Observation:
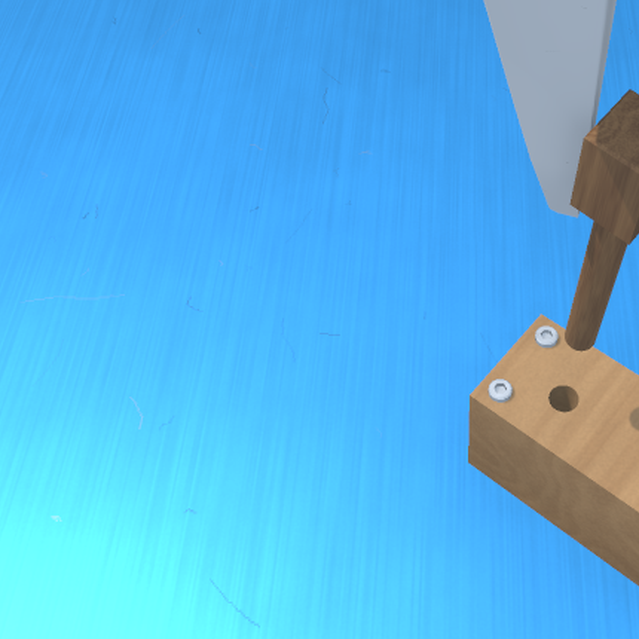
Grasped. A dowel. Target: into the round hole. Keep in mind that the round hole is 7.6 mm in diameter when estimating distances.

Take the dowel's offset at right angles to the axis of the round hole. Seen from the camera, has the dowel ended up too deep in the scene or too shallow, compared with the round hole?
Too shallow
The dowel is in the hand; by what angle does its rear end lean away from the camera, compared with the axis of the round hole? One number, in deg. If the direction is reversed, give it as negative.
-9
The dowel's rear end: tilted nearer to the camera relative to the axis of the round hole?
Yes
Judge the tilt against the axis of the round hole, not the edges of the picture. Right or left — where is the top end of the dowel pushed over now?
It is pushed over to the right.
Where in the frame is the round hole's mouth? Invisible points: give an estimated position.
(563, 398)
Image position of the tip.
(579, 338)
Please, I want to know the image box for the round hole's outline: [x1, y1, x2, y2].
[548, 385, 578, 412]
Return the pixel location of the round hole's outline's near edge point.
(561, 411)
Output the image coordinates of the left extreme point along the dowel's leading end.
(568, 335)
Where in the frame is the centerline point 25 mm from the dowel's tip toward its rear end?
(594, 287)
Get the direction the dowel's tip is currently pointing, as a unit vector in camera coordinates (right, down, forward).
[-0.01, 0.48, 0.88]
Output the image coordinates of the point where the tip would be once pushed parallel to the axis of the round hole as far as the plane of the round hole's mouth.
(566, 409)
